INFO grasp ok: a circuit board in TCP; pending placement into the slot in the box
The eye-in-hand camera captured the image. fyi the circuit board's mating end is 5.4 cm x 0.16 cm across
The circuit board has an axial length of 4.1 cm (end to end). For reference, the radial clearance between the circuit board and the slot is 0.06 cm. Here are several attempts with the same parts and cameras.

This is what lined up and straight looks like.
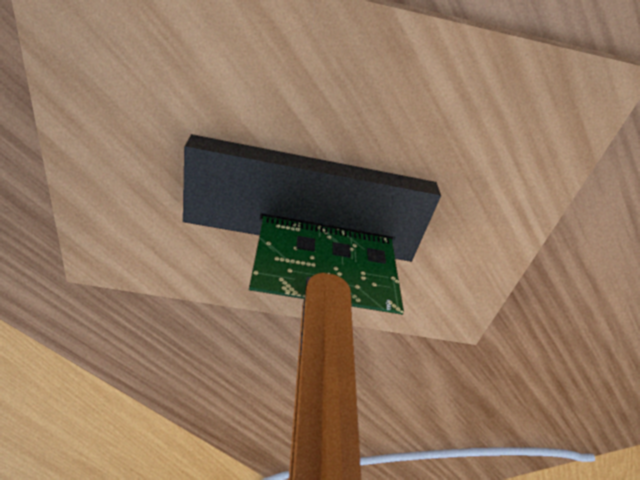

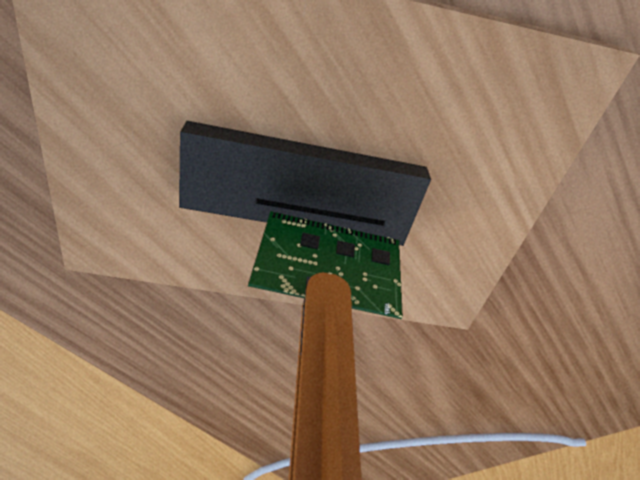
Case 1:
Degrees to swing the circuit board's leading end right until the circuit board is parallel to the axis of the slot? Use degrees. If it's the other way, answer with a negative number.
-5
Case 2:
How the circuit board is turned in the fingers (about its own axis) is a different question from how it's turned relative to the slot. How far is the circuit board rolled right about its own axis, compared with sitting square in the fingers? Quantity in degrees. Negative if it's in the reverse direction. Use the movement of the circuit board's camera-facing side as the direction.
0
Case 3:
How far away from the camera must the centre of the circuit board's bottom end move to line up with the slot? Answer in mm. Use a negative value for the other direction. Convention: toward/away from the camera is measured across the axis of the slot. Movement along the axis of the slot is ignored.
-1.1
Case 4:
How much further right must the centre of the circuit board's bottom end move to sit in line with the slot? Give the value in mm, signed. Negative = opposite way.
-5.5

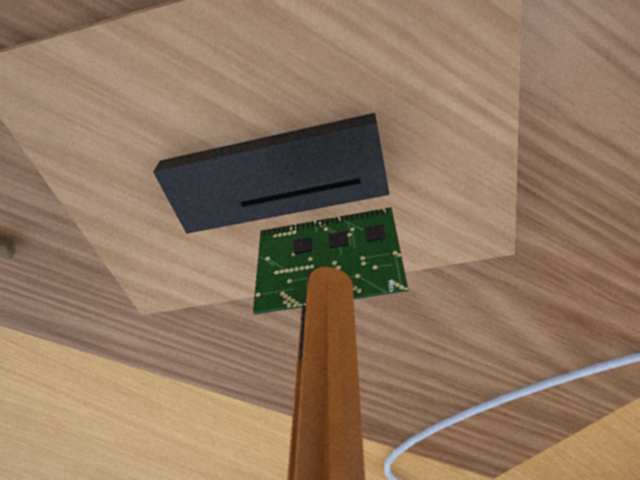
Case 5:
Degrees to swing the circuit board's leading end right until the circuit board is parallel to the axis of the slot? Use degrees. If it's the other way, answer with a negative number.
3
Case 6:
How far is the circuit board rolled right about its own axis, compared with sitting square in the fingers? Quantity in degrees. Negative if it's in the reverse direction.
-24
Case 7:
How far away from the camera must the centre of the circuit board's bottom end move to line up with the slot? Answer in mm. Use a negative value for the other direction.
3.1
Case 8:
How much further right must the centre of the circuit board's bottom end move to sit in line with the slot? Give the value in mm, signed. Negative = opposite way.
-11.7

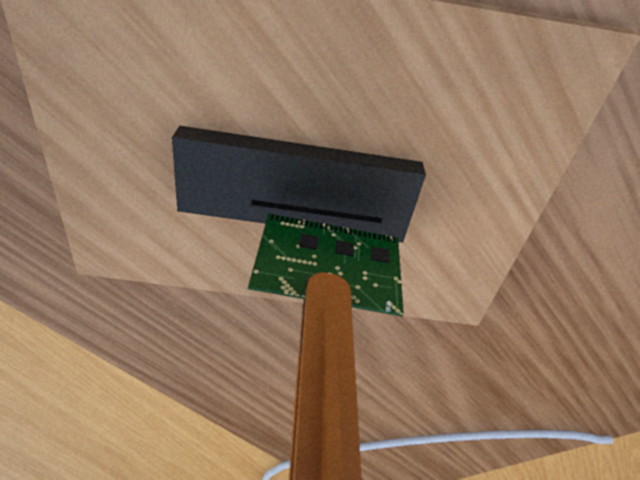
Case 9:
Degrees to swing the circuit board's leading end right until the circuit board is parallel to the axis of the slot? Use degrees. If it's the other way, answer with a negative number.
-2
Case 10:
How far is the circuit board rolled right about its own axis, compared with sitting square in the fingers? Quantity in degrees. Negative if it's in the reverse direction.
-2
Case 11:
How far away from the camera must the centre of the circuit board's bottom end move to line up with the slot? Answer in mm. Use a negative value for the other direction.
-1.1
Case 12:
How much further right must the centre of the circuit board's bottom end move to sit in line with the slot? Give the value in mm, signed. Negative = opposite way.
-7.0
